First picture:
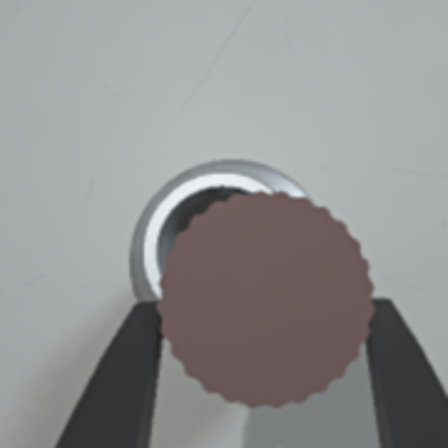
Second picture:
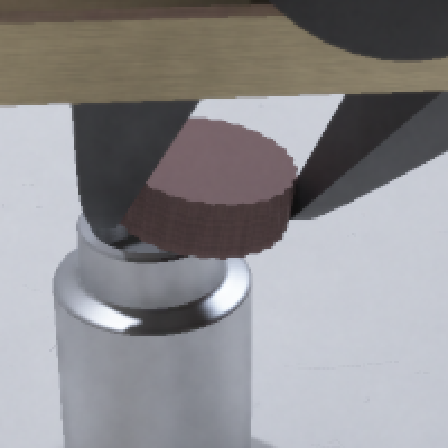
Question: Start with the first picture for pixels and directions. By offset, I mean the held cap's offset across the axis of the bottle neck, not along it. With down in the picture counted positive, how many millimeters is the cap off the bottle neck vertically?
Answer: 12.2 mm

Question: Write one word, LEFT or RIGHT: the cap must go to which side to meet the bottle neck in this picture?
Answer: LEFT

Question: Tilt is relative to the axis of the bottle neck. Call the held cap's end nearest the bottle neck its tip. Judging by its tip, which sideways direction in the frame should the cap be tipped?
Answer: Right
